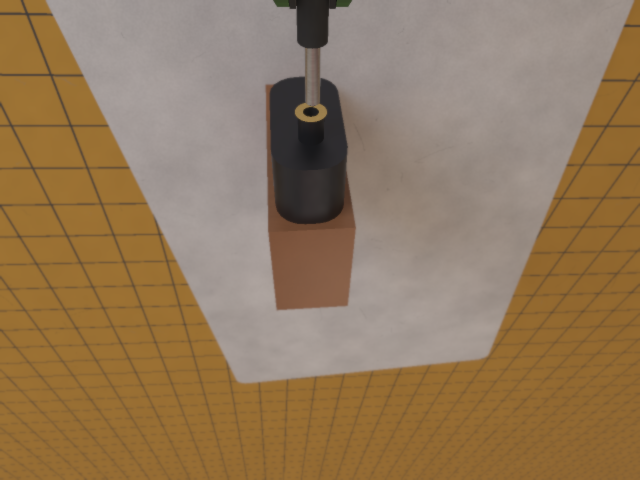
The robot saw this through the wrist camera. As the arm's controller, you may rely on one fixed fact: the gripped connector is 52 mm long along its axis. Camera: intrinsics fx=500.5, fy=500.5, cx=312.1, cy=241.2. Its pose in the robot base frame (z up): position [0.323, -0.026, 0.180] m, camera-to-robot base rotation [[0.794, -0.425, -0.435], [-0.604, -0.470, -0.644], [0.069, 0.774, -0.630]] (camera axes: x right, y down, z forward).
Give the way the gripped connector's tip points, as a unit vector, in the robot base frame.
[-0.61, -0.80, 0.00]
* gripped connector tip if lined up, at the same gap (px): (310, 96)
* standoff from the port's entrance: 5 mm

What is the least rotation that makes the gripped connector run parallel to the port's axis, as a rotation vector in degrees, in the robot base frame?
[0, 0, 0]
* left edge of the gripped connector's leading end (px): (307, 103)
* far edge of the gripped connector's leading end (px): (312, 100)

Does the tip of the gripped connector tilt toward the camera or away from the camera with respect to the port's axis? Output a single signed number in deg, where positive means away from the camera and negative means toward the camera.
0
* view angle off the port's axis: 54°

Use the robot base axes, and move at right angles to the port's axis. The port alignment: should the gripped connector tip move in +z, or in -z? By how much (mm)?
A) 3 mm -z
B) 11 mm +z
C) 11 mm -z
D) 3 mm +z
A
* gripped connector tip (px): (312, 103)

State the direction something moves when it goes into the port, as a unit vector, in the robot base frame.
[-0.61, -0.80, 0.00]
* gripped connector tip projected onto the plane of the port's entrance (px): (312, 119)

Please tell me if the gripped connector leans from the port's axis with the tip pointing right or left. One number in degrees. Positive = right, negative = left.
0

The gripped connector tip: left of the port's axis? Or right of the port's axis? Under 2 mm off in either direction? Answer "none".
none
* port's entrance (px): (310, 112)

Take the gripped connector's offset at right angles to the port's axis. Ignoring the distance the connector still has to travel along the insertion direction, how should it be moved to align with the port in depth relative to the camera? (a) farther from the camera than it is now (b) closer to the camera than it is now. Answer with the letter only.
a
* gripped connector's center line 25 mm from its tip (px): (312, 12)
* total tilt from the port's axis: 0°
